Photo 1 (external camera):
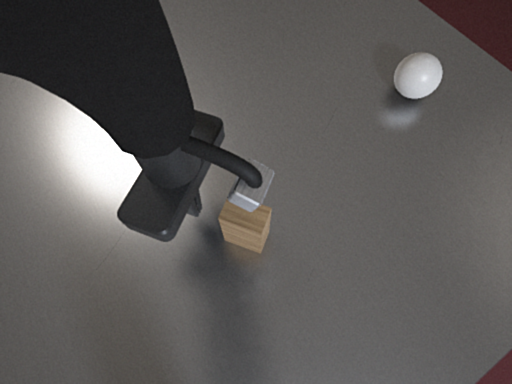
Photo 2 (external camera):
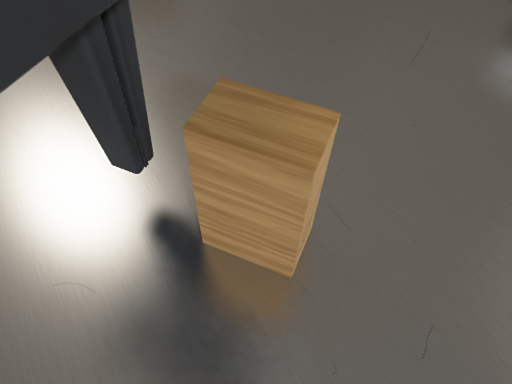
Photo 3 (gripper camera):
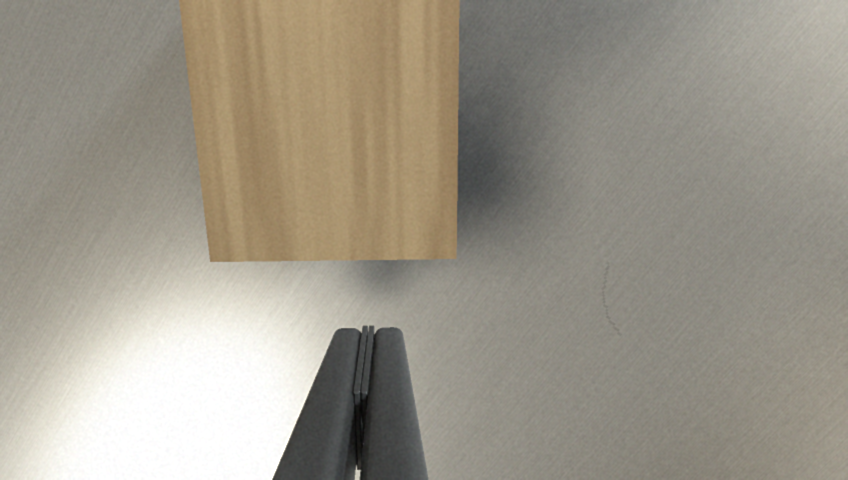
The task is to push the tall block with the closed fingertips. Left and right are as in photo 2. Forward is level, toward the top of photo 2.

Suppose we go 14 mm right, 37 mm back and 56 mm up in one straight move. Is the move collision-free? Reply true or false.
true
